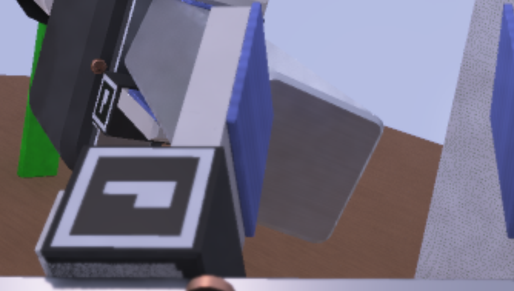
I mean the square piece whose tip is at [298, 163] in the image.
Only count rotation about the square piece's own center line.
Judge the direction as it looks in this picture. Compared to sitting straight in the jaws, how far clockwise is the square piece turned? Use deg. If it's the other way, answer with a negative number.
9.7

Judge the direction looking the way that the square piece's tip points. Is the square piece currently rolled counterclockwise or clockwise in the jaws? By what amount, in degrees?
Counterclockwise, 9.7°

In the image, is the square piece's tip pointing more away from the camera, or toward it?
Toward

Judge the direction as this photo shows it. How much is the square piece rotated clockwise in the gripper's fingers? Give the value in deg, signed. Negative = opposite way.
9.7

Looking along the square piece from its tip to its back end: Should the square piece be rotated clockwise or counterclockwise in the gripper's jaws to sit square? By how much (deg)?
Counterclockwise, 9.7°
